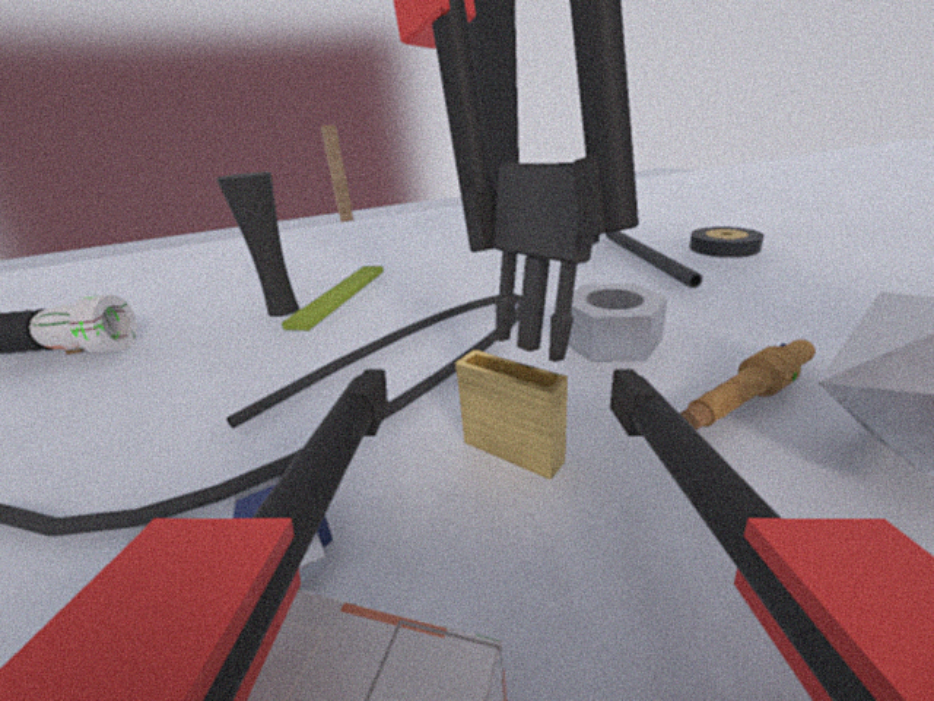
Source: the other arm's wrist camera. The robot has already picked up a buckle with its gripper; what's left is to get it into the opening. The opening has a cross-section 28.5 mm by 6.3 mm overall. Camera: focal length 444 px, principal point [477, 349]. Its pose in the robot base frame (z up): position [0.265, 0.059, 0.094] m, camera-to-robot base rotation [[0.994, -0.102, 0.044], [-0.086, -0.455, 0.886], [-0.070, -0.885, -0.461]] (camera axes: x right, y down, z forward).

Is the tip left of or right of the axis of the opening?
right
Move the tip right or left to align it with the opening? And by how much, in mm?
left, 6 mm
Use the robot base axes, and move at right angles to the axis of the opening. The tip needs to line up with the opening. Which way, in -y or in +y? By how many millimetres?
-y, 8 mm
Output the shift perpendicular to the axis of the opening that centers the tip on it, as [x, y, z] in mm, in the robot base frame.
[-7.0, -8.5, 0.0]
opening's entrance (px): [509, 369]
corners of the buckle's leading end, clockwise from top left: [494, 339], [504, 337], [565, 359], [555, 362]
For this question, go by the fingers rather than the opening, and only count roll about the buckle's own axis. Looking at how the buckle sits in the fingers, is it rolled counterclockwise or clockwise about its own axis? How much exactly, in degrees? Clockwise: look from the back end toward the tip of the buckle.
counterclockwise, 2°
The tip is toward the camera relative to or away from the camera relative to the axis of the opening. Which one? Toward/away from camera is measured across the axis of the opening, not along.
away
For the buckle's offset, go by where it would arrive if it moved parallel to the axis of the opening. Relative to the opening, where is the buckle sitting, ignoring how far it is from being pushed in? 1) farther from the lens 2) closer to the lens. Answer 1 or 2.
1
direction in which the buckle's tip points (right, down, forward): [-0.06, 0.94, 0.32]
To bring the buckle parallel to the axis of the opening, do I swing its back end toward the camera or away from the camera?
toward
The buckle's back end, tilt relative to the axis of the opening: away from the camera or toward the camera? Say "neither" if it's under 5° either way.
away
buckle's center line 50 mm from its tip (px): [547, 169]
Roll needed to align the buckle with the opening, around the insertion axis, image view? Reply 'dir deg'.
ccw 11
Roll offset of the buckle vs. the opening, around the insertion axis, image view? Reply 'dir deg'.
cw 11
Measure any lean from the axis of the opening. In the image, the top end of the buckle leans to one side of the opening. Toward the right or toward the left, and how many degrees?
Toward the right, 7°
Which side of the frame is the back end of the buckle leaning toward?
Right
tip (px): [528, 349]
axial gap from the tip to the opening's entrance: 1 mm
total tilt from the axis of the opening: 12°
